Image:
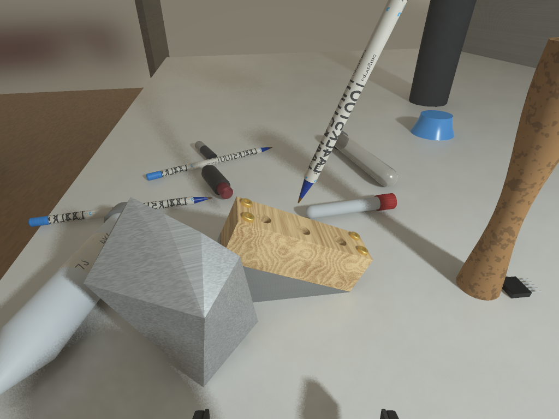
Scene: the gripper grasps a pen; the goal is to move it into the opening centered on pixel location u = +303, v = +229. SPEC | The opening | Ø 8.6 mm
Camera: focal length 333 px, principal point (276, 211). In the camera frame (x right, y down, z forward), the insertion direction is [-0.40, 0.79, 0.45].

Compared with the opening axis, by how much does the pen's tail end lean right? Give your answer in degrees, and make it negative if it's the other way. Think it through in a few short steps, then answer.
Leading end at (298, 202)
50 mm back along its center line: (338, 120)
If it were straight, that would be at (342, 120)
The difference has a component of 3.1 px left
At about 2.06 px/mm, that's 3.1 / 2.06 = 1.5 mm
Its tail end leans asin(1.5 / 50) = 2° that way, so its leading end points right
So: -2
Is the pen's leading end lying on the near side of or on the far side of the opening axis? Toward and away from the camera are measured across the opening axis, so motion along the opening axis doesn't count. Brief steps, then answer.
Leading end at (298, 202), opening at (303, 229)
Gap along the axis ≈ 11.2 mm
Pushed straight in, it lands at (289, 218)
Its miss has a component of 3.2 px to the far side
Scale that way ≈ 0.81 px/mm
Offset = 3.2 / 0.81 = 4.0 mm
So: Far side
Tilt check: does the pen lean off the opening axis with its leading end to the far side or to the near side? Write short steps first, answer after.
If it were straight, the pen would be seen about 66° from end-on
It's seen about 62° from end-on
Its tail end leans 66 - 62 = 4° to the near side, so its leading end points to the far side
So: Far side
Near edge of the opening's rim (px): (301, 233)
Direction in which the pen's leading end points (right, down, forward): [-0.36, 0.78, 0.51]
